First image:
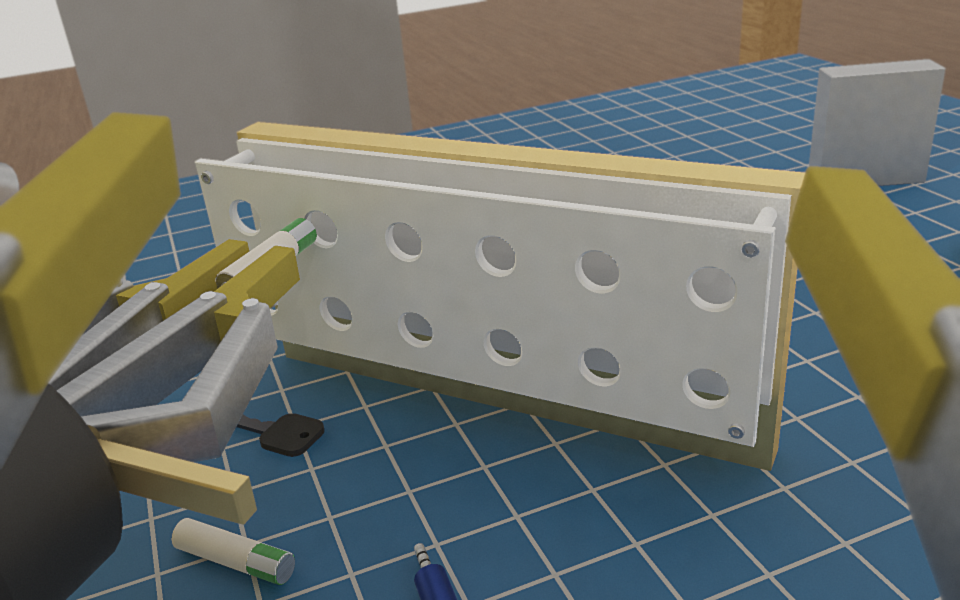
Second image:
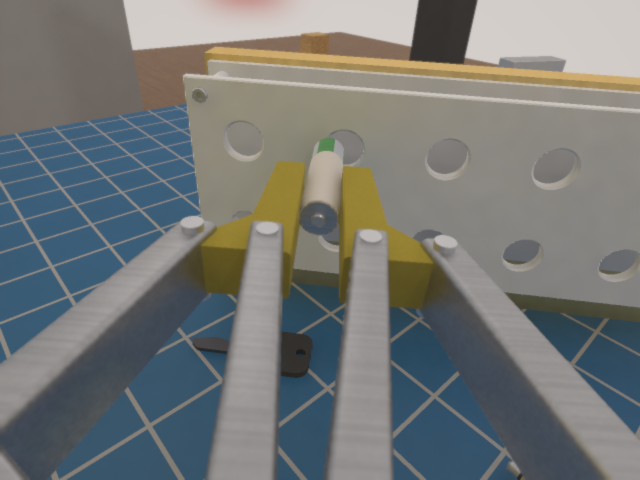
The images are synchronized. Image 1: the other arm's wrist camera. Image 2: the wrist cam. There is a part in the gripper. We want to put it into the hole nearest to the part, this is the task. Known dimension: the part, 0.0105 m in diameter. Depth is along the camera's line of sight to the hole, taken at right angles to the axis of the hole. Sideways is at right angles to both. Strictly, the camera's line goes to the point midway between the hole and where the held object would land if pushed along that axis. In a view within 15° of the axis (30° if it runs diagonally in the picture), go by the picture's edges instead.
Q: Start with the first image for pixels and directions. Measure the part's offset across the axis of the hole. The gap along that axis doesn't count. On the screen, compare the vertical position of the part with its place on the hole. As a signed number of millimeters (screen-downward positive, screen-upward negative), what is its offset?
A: -3 mm

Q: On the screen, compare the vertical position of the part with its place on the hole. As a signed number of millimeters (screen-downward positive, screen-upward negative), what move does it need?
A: +3 mm

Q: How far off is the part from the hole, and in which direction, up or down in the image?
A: 3 mm up

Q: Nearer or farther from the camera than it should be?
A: farther

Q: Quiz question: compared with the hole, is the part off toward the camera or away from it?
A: Away from it

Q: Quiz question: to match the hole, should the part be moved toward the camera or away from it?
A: Toward it
